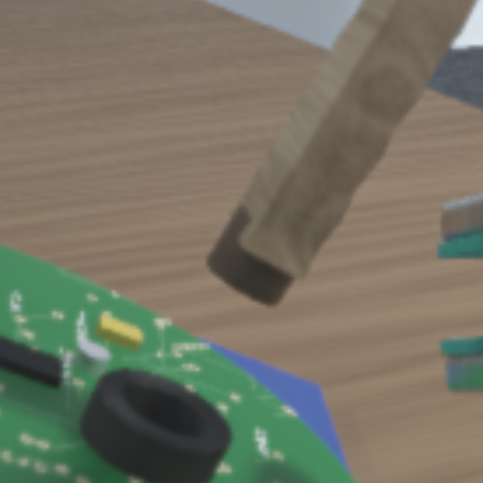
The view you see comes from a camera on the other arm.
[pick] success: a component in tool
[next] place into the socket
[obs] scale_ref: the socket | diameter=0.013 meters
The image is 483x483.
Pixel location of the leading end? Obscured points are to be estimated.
[241, 283]
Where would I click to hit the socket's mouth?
[167, 407]
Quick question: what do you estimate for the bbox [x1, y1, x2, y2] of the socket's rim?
[125, 381, 208, 434]
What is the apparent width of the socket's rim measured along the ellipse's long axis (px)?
91 px
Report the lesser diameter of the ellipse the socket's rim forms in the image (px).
37 px
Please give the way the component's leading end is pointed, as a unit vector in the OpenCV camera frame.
[-0.53, 0.81, 0.26]
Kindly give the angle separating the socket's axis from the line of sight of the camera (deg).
66°
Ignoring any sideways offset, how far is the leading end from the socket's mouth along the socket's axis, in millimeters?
21.1 mm
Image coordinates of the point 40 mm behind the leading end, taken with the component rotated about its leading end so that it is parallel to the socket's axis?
[378, 10]
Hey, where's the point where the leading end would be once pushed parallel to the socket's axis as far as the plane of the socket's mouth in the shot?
[178, 408]
